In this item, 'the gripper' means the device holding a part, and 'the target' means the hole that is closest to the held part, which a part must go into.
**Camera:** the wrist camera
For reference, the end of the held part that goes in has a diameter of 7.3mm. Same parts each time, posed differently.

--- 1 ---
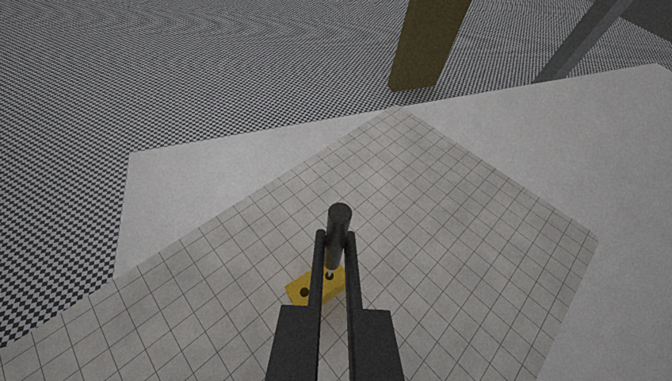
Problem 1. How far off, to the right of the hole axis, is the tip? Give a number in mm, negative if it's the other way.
0.0
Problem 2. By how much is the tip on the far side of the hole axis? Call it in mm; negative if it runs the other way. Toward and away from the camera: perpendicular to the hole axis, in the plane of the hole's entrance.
0.0
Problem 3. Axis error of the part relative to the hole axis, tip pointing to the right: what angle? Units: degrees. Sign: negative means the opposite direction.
0
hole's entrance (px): [329, 275]

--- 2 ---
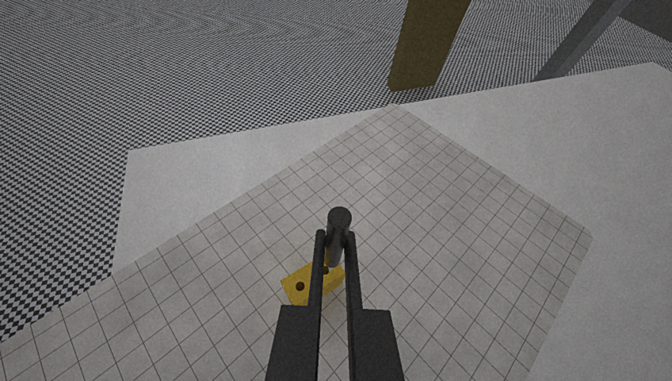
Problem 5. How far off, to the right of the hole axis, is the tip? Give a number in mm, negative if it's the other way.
4.3
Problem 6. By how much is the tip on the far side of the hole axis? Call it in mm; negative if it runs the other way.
-0.3
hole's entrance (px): [324, 270]

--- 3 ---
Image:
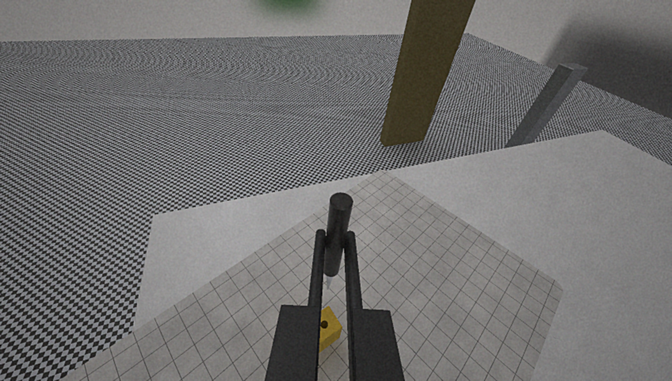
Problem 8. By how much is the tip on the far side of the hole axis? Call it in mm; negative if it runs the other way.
6.8
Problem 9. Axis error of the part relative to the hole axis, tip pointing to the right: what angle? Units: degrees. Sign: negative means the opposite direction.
-1
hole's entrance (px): [324, 324]

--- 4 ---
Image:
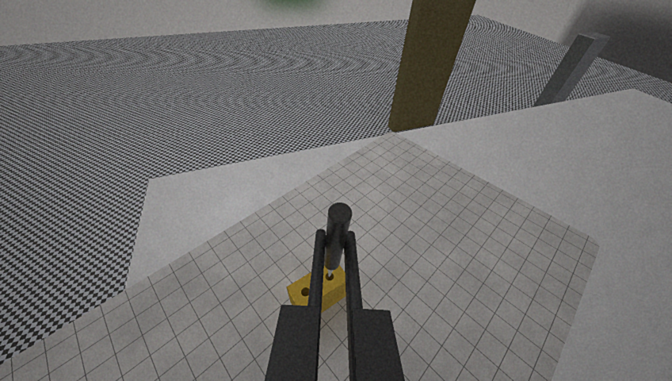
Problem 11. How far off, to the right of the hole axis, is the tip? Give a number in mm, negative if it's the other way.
-0.2
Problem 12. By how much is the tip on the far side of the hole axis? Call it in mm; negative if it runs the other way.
-3.3
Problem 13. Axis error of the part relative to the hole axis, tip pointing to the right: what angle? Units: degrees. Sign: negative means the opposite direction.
-3
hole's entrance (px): [329, 276]

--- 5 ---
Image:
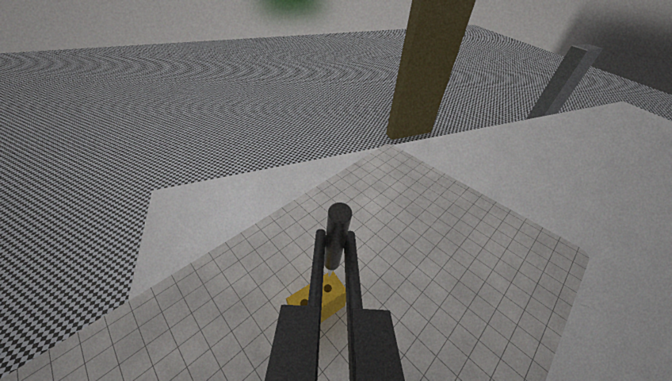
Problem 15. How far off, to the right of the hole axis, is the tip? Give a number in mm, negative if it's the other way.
1.3
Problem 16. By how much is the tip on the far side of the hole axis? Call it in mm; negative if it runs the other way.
0.4
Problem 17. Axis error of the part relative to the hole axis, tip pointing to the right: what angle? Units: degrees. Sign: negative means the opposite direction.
-2
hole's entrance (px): [327, 288]

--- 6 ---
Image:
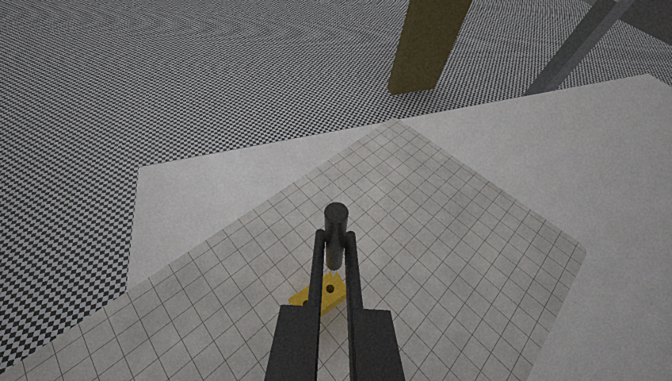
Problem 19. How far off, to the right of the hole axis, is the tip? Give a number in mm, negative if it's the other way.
1.6
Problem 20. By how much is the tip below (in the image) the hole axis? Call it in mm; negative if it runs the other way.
-5.4
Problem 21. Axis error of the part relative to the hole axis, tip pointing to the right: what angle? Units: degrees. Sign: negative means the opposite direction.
3
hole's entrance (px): [330, 288]
